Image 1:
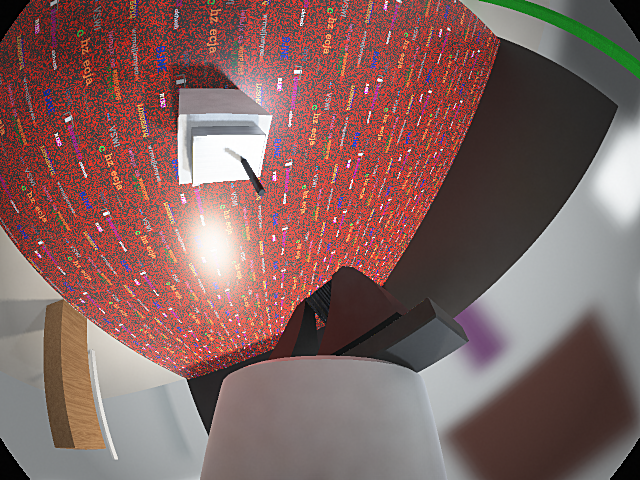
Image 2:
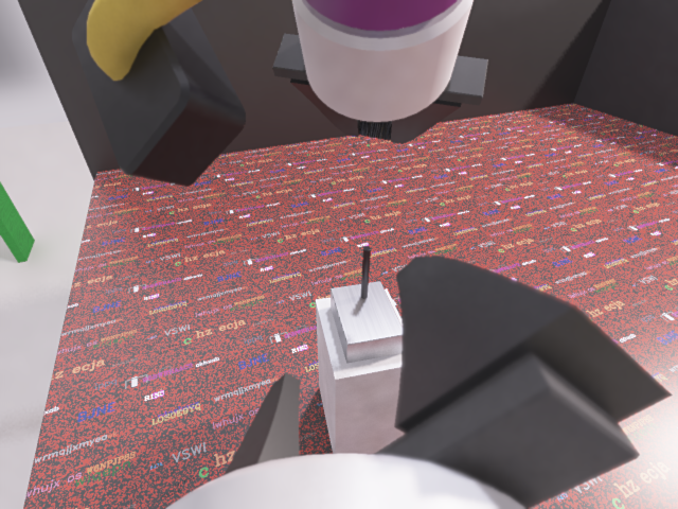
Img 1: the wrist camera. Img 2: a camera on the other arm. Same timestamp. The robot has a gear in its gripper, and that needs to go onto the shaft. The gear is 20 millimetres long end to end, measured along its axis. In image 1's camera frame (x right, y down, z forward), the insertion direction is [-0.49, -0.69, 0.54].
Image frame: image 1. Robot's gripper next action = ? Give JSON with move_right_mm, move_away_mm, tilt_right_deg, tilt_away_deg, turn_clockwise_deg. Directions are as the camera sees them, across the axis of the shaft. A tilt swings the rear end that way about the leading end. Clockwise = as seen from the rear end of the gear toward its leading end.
{"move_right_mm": -1.1, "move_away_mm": -1.7, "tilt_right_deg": -6, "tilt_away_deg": -20, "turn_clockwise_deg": 0}
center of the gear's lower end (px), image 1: (321, 287)
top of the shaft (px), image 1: (261, 192)
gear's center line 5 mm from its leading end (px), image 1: (327, 295)
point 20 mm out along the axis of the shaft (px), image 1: (272, 210)
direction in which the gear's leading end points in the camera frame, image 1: [-0.62, -0.76, 0.20]
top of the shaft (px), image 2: (367, 247)
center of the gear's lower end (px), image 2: (374, 137)
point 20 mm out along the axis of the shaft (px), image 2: (368, 224)
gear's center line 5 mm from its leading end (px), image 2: (376, 128)
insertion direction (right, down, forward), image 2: [-0.01, 0.80, 0.60]
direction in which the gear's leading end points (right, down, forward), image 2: [-0.17, 0.94, 0.30]
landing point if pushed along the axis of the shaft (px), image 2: (367, 246)
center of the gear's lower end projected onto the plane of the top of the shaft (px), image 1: (264, 193)
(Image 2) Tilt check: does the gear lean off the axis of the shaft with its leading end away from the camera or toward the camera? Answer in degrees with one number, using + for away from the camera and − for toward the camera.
-20.0
